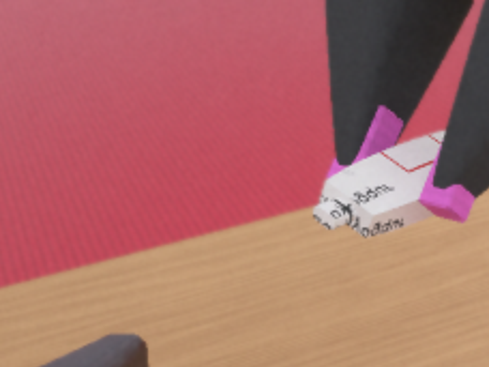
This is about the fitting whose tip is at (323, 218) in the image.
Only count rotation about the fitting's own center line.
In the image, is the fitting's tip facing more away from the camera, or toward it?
Toward
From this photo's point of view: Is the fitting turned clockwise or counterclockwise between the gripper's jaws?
Clockwise
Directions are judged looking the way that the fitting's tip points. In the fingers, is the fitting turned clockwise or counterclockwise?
Counterclockwise
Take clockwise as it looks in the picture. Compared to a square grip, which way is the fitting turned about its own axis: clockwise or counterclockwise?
Clockwise
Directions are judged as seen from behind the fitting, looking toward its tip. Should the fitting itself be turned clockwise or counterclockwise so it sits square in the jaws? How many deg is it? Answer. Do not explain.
22 deg clockwise
